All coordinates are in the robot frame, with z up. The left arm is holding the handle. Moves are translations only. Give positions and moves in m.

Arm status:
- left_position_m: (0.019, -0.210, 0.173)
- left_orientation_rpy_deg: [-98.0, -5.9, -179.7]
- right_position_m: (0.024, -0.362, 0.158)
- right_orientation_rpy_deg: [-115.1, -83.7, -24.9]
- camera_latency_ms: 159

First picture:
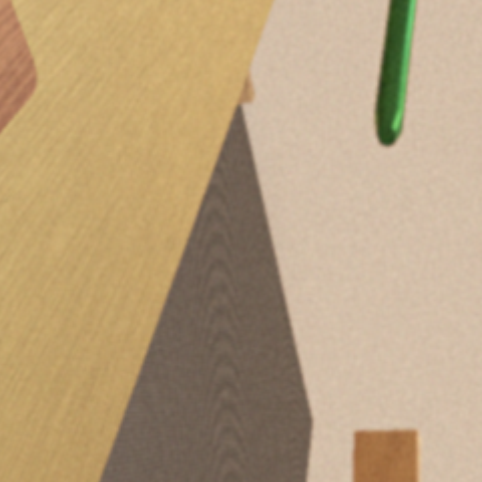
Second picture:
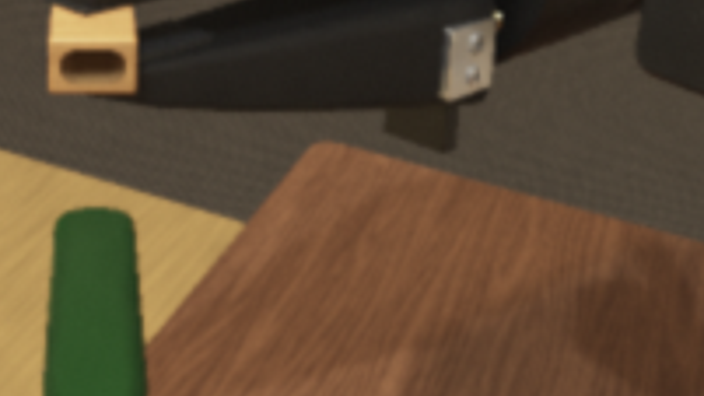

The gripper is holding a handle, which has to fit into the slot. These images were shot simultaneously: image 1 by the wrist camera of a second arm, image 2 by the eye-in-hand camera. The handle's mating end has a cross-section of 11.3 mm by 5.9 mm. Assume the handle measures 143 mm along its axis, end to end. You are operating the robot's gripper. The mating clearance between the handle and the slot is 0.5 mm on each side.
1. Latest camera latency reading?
159 ms

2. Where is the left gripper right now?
(0.019, -0.210, 0.173)
